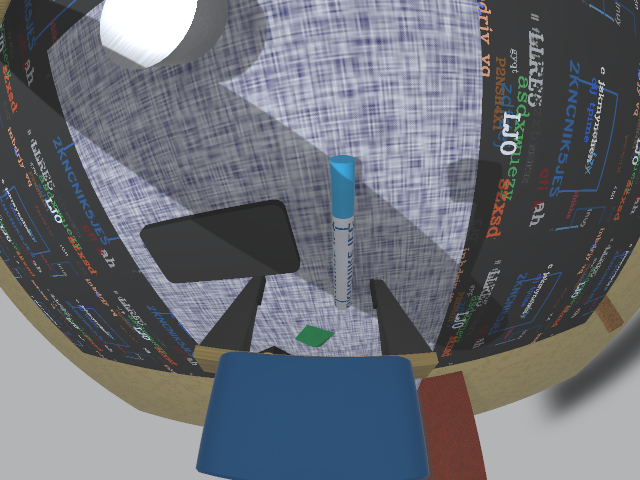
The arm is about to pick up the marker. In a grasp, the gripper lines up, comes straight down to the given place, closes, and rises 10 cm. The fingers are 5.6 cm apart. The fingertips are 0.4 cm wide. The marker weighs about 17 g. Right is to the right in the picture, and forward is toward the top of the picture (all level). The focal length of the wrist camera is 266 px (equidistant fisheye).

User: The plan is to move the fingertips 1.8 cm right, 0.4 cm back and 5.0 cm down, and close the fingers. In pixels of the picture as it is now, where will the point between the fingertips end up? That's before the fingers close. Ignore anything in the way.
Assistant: [344, 231]

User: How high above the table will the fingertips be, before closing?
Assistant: 1.9 cm

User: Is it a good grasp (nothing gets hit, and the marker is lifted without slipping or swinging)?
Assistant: No.

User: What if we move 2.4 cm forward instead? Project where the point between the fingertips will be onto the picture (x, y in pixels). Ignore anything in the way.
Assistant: [317, 245]

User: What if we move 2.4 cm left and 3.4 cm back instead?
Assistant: [280, 317]
